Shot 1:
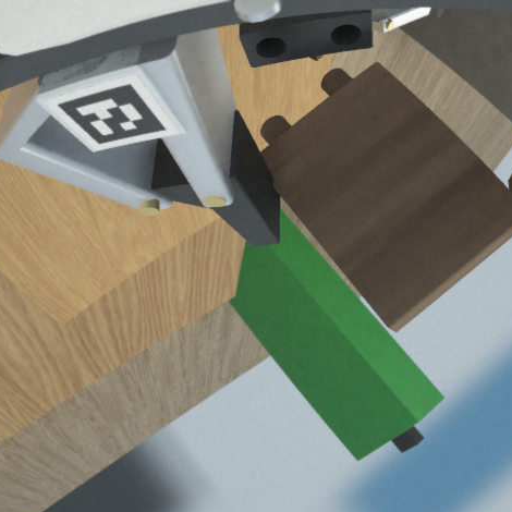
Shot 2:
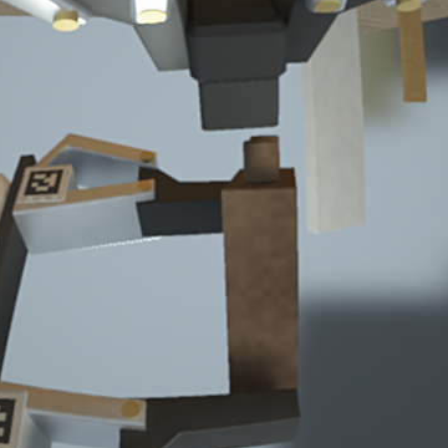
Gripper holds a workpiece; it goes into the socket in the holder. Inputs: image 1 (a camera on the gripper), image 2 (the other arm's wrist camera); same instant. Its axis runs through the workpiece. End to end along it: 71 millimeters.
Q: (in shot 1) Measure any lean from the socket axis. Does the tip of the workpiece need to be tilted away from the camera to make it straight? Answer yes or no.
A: no
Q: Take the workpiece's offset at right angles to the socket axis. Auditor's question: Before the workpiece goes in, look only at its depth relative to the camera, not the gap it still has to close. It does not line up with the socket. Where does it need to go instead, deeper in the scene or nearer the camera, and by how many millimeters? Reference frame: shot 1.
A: Nearer the camera, 7.7 mm
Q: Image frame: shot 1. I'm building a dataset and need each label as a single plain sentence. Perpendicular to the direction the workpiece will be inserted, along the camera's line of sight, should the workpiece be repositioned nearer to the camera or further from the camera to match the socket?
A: It should be repositioned nearer to the camera.
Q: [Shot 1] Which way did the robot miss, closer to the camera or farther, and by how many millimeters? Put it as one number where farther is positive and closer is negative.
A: +7.7 mm
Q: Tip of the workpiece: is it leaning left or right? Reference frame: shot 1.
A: Left.
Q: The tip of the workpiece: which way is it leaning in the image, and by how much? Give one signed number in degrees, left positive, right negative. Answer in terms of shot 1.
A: 30°
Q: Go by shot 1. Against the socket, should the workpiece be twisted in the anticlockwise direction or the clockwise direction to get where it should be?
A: clockwise
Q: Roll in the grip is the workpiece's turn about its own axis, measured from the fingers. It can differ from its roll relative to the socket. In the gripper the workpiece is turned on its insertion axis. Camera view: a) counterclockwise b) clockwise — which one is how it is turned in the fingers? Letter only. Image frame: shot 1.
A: a
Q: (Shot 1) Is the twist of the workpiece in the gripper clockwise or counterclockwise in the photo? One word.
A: counterclockwise
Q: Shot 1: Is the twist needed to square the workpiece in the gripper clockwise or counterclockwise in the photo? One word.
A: clockwise
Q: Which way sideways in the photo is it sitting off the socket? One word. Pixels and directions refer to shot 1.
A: left
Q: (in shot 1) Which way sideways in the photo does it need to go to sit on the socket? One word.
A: right
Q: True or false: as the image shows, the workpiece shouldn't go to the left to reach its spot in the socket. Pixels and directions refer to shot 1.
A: True
